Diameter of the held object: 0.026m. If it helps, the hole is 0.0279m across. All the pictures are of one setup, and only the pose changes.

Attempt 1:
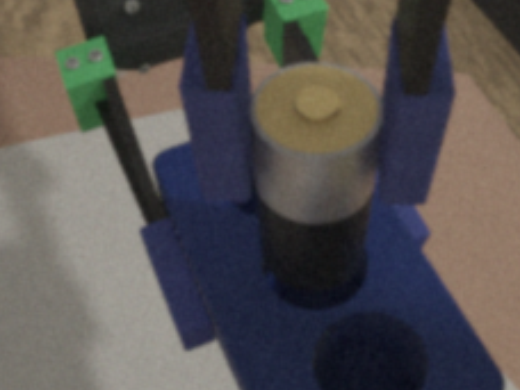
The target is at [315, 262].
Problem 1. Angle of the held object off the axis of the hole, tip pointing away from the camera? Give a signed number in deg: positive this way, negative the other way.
0
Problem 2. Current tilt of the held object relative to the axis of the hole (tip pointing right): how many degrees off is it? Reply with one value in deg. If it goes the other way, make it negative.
0
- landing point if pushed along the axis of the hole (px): [312, 262]

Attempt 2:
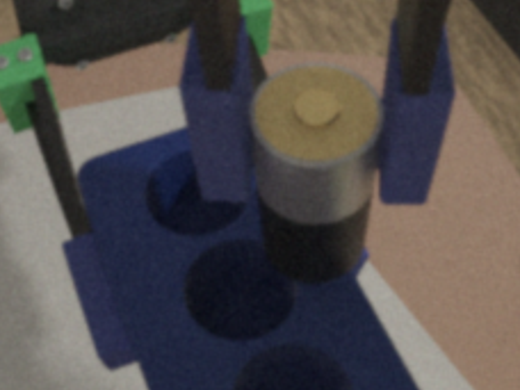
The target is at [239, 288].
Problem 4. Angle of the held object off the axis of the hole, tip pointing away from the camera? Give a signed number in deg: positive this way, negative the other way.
1
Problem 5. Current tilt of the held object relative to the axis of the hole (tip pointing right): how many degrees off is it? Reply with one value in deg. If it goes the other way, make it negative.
2
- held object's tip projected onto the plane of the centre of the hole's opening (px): [313, 241]

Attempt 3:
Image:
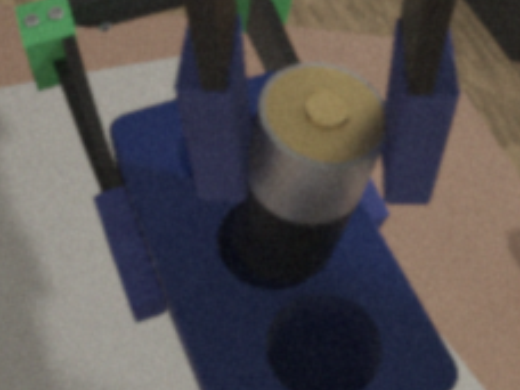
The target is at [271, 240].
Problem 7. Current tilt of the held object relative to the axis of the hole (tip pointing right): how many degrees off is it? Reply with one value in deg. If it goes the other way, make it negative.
-6
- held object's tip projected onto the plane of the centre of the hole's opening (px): [283, 241]

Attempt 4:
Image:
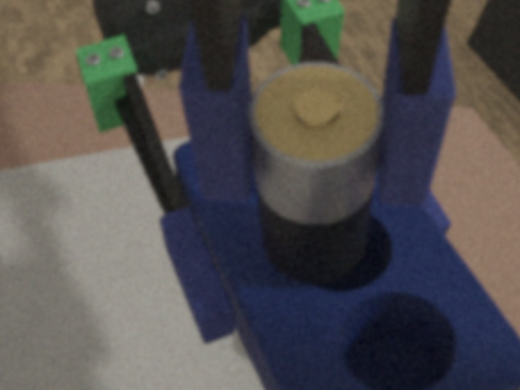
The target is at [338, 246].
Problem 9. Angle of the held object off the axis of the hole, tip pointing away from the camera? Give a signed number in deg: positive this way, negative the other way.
8
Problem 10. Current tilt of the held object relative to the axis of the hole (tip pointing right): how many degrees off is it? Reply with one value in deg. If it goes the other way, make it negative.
0
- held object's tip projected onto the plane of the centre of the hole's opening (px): [313, 248]

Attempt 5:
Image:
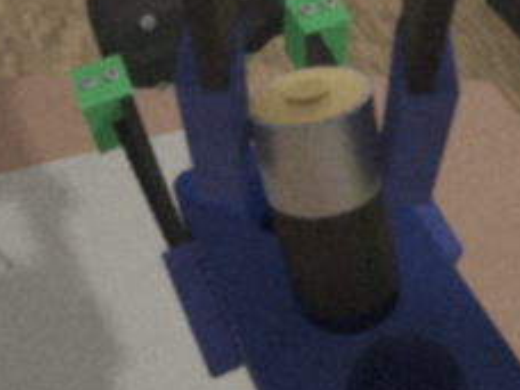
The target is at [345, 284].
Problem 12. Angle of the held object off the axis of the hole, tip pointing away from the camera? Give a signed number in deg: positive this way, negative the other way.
-17
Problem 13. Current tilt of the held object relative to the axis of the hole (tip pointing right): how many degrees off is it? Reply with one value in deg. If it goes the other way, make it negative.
9
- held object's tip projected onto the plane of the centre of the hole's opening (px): [345, 292]

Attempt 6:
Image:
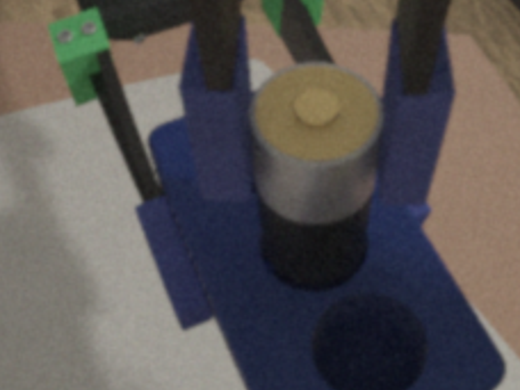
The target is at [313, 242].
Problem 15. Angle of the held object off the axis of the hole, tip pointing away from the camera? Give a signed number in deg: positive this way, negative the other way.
0
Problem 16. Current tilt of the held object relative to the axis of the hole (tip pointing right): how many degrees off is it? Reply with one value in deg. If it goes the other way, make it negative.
0
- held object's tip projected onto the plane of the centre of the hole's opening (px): [313, 242]

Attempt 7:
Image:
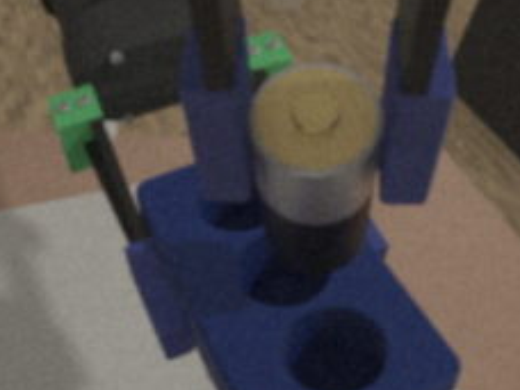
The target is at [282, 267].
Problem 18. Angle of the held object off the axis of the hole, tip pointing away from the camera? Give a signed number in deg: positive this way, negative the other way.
17
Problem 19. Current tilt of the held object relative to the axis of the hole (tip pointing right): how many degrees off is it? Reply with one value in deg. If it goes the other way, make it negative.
1
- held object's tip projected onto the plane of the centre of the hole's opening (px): [315, 285]

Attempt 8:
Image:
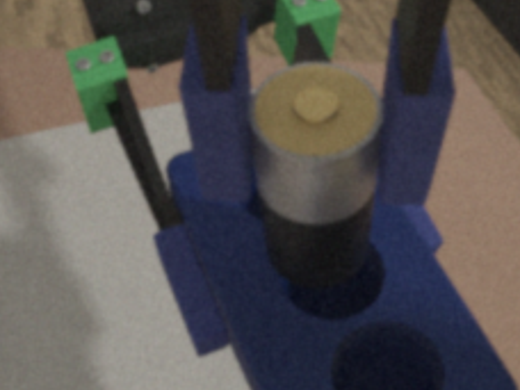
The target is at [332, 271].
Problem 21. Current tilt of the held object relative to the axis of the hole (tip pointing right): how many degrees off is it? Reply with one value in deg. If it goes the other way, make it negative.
3
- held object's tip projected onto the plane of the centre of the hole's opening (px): [315, 262]
